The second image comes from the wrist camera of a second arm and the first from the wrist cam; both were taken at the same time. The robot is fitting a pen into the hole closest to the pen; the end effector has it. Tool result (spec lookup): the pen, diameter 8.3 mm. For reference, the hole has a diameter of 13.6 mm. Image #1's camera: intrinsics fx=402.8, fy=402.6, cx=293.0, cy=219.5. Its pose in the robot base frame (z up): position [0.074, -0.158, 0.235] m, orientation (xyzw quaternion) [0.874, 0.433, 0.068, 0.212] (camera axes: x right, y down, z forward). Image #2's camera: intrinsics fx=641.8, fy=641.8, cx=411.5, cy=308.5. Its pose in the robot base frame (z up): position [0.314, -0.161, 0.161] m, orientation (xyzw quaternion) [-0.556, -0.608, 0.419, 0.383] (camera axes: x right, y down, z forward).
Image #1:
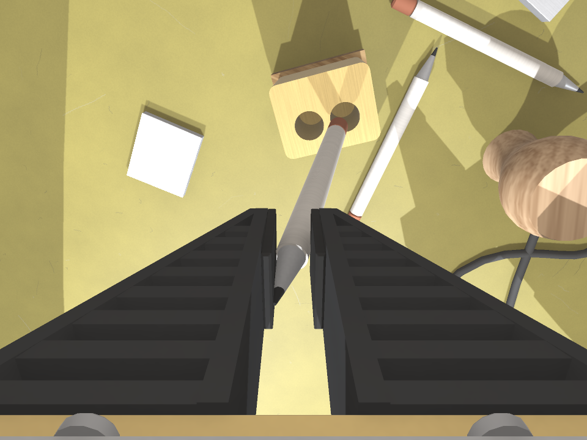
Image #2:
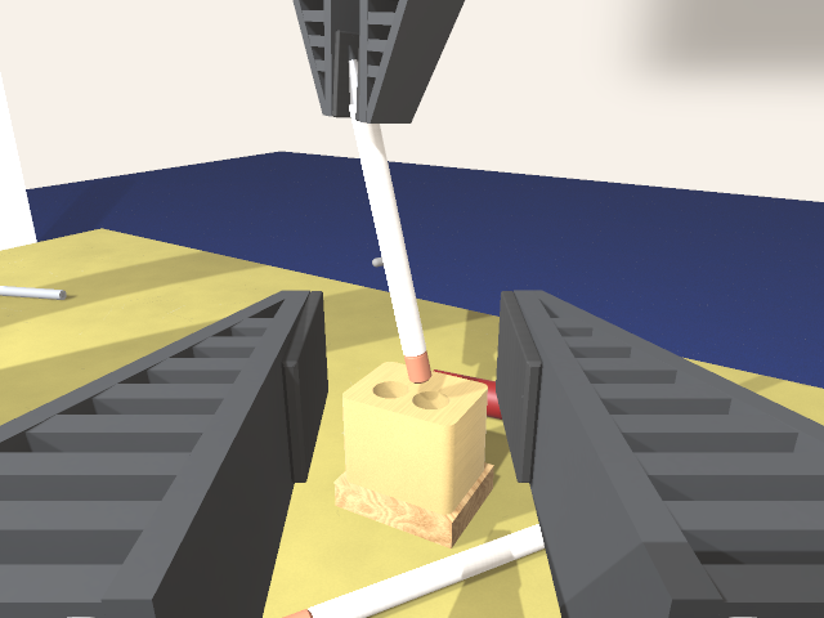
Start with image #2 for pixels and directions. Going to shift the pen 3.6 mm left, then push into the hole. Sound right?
Not yet. That move goes the wrong way. Tilt the pen's tail end 11° right, pivoting on its leading end. Move the pen 3.6 mm right. Then guide it straight in.
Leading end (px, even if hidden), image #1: (338, 125)
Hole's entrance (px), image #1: (344, 117)
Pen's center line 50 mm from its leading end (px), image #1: (320, 175)
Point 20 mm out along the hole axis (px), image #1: (347, 126)
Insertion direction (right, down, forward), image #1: [0.07, -0.43, 0.90]
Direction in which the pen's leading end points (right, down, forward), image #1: [0.21, -0.53, 0.82]
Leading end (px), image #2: (421, 379)
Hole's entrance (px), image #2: (431, 400)
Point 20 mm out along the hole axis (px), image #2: (431, 349)
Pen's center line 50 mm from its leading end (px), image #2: (392, 245)
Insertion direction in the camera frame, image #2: [0.00, 0.93, 0.36]
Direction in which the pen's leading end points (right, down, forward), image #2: [0.19, 0.92, 0.34]
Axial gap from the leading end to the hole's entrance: 8.1 mm
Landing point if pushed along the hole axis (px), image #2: (420, 399)
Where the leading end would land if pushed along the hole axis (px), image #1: (338, 121)
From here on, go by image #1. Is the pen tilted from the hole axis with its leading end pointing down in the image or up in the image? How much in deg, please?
Up, 7°
